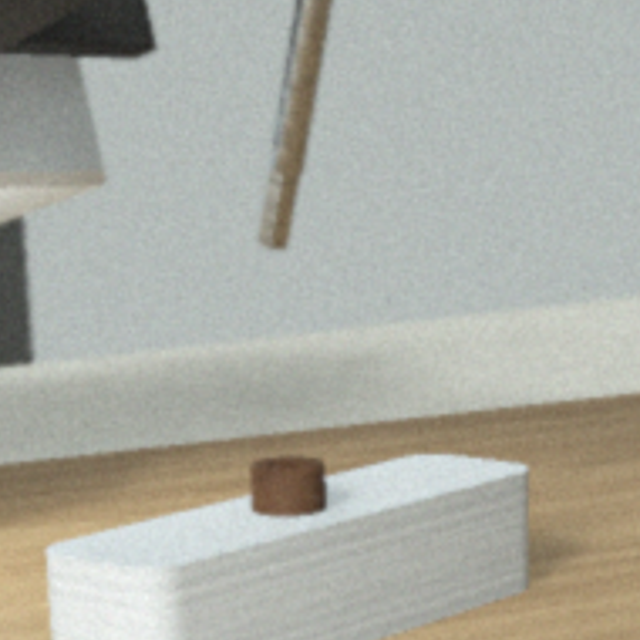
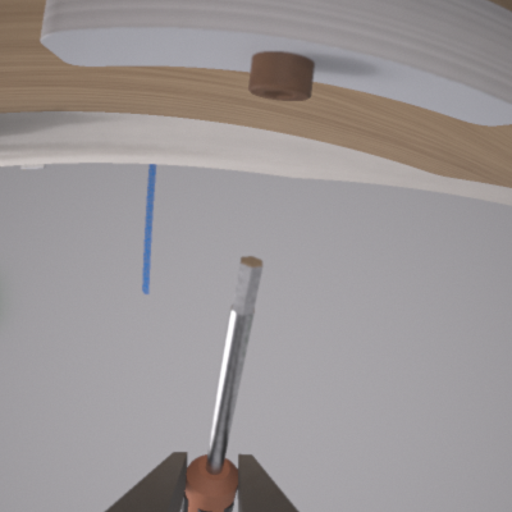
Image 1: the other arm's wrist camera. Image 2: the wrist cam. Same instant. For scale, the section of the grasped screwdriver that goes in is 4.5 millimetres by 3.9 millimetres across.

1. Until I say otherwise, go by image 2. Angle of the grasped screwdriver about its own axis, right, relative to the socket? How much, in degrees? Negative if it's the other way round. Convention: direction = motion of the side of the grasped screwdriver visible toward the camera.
-4
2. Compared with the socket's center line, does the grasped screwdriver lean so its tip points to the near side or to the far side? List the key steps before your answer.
If it were straight, the grasped screwdriver would be seen about 99° from end-on
It's seen about 115° from end-on
Its rear end leans 115 - 99 = 16° to the far side, so its tip points to the near side
Answer: near side
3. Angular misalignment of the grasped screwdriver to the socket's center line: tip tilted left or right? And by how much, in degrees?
4° right
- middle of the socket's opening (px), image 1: (287, 463)
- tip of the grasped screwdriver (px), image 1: (273, 244)
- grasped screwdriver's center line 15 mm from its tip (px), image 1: (292, 132)
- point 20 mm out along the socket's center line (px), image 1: (282, 314)
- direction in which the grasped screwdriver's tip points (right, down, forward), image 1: [-0.19, 0.84, 0.51]
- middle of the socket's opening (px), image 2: (279, 94)
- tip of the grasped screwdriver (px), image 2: (251, 260)
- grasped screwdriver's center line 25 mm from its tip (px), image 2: (231, 370)
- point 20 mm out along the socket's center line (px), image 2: (266, 208)
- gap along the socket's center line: 29.3 mm
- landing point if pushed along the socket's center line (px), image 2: (270, 93)
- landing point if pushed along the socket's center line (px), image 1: (280, 464)
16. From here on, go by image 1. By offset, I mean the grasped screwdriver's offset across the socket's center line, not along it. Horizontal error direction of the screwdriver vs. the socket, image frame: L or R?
L
